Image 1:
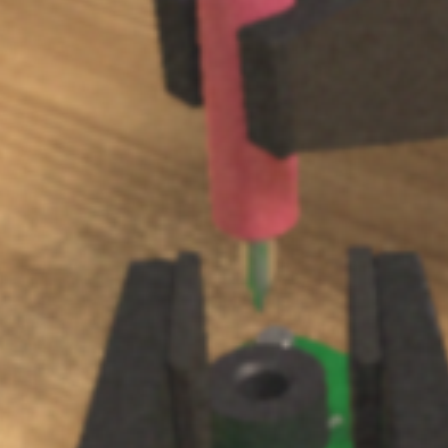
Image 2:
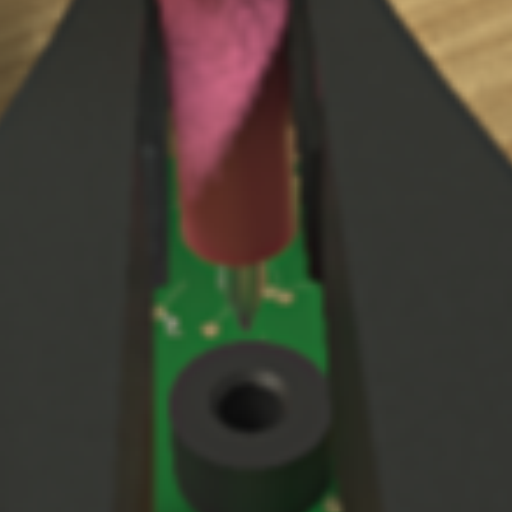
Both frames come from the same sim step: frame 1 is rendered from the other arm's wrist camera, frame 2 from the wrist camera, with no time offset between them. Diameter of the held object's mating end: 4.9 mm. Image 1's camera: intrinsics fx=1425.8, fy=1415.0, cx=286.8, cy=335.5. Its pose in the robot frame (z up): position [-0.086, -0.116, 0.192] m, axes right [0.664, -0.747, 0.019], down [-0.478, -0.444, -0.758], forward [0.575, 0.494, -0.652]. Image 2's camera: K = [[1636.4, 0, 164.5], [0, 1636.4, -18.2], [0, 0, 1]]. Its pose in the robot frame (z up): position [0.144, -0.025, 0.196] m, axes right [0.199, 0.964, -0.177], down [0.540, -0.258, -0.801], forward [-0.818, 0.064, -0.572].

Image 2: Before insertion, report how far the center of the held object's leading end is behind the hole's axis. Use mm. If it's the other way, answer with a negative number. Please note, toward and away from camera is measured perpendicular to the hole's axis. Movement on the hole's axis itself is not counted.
-0.5

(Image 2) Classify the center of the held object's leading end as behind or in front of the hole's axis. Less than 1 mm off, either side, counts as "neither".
neither

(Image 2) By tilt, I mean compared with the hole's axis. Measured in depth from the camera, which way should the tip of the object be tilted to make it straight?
Toward the camera

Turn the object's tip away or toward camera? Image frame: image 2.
toward
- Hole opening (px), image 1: (262, 380)
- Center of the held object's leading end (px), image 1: (259, 313)
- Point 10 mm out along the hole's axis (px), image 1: (256, 323)
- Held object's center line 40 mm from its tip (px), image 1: (247, 41)
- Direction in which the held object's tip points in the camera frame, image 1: [0.02, 0.82, 0.58]
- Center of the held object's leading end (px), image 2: (246, 330)
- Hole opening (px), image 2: (250, 401)
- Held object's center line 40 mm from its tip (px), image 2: (226, 32)
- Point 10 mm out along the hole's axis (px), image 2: (247, 336)
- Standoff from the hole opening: 11.5 mm
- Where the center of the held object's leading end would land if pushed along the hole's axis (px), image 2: (249, 405)
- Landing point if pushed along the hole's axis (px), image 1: (266, 379)

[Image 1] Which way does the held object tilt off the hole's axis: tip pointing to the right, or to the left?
Left
